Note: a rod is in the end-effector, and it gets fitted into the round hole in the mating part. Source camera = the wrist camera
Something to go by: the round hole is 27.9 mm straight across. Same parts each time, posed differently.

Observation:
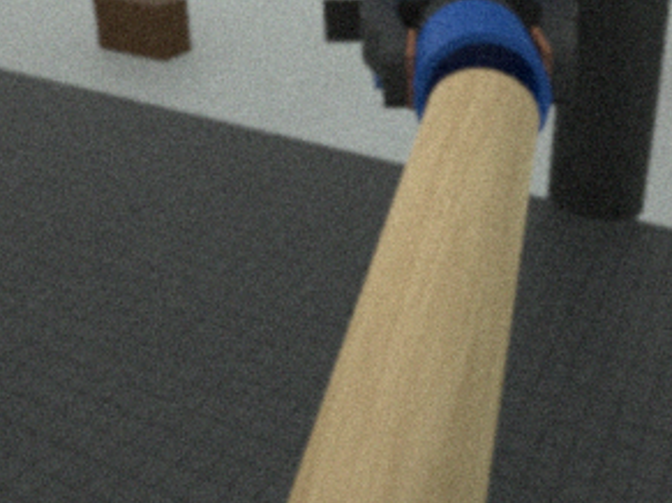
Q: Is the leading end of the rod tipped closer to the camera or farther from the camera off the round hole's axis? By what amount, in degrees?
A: 13.4 deg closer

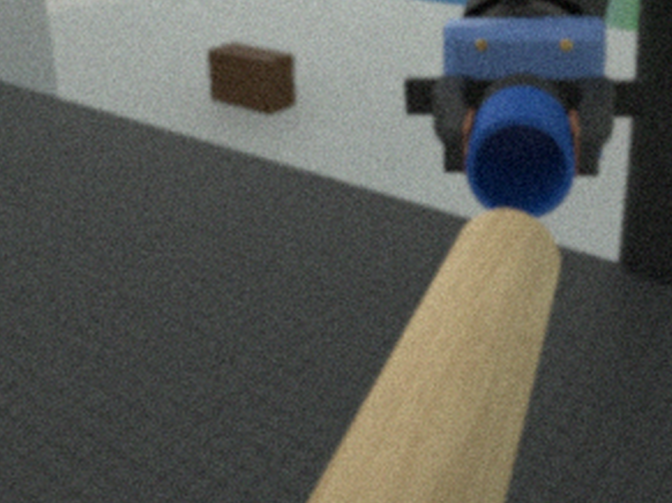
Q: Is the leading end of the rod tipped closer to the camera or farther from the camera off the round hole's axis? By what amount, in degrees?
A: 0.3 deg closer
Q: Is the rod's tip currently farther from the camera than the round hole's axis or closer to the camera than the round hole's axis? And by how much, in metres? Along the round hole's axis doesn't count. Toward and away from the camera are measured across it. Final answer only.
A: 0.0051 m farther
